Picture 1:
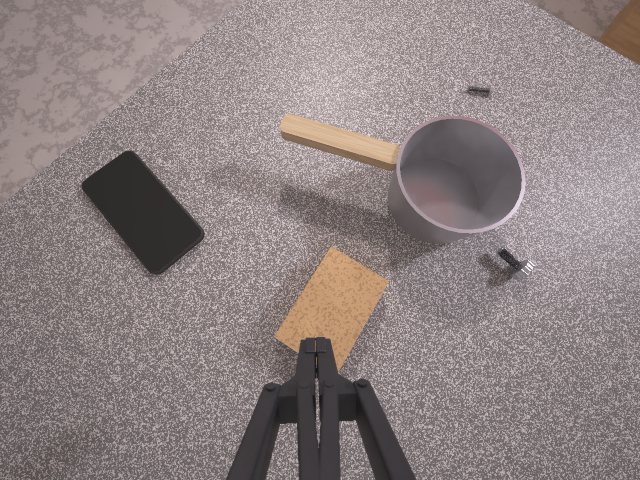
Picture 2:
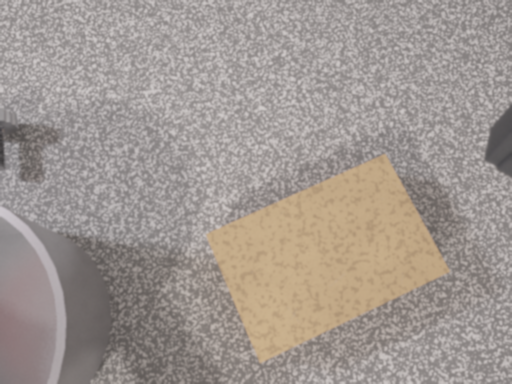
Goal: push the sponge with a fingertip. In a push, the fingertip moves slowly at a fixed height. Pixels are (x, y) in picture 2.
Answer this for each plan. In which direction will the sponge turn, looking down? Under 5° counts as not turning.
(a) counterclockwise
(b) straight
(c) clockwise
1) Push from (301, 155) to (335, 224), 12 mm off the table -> c
